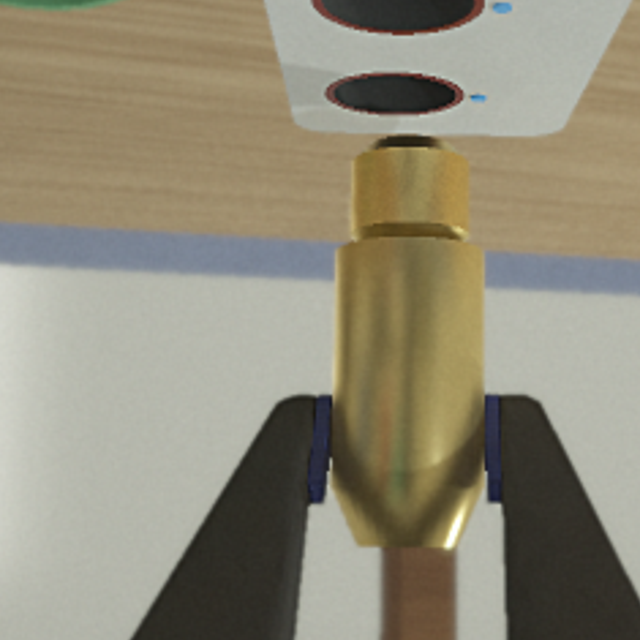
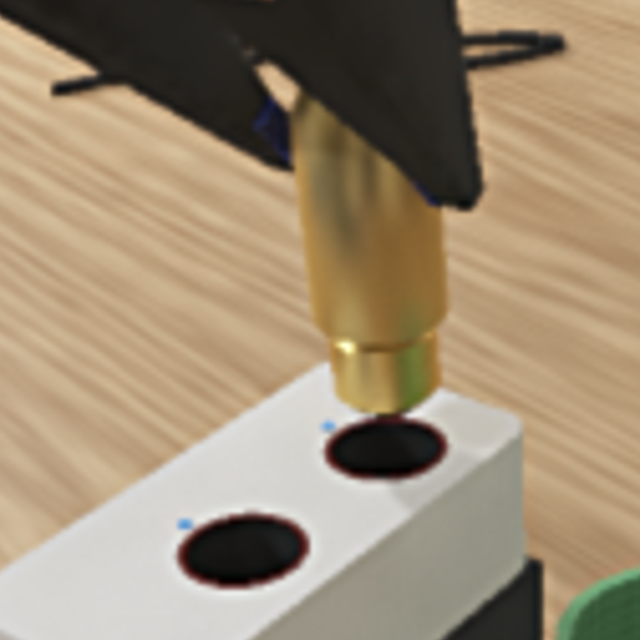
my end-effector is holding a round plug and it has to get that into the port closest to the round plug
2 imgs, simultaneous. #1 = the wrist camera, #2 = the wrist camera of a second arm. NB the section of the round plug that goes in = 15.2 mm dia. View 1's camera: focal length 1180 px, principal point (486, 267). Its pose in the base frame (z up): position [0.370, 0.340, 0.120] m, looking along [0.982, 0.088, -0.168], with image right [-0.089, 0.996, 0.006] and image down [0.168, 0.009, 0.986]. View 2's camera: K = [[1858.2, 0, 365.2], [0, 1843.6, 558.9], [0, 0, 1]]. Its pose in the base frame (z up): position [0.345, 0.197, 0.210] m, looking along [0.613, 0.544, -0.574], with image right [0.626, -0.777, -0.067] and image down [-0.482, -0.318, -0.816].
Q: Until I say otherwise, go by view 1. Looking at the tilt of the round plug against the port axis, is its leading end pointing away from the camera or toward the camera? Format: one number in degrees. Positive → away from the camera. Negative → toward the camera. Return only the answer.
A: 2.2
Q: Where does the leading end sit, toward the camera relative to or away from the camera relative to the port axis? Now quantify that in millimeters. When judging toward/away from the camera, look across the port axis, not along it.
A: away, 3.9 mm
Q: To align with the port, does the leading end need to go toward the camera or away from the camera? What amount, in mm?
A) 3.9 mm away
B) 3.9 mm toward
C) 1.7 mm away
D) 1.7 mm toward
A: B
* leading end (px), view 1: (410, 147)
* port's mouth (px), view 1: (395, 95)
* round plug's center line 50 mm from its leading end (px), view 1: (407, 544)
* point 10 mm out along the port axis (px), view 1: (394, 171)
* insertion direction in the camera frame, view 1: [-0.01, -0.99, 0.17]
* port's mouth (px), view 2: (385, 448)
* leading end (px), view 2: (388, 397)
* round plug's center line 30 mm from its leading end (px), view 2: (370, 204)
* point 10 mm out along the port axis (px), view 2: (381, 387)
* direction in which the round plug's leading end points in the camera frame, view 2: [0.09, 0.80, 0.60]
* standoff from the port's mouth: 5.8 mm
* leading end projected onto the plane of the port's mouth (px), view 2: (391, 432)
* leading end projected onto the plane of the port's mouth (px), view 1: (411, 104)
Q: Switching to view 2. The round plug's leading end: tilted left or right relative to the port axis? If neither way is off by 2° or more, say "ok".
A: ok
